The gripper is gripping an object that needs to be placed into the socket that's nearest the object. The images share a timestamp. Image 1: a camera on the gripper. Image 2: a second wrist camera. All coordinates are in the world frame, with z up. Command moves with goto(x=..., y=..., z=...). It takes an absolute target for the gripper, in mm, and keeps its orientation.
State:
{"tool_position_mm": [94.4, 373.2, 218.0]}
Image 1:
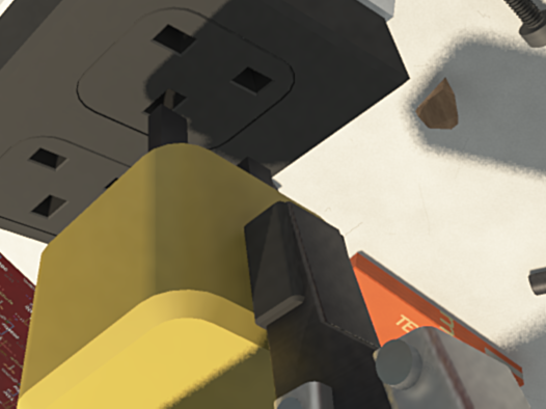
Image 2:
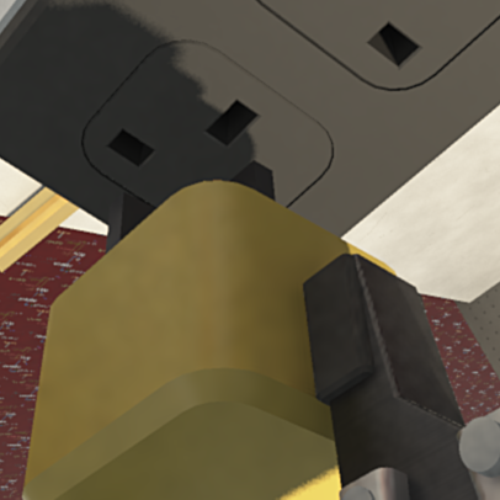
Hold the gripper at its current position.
goto(x=94.4, y=373.2, z=218.0)
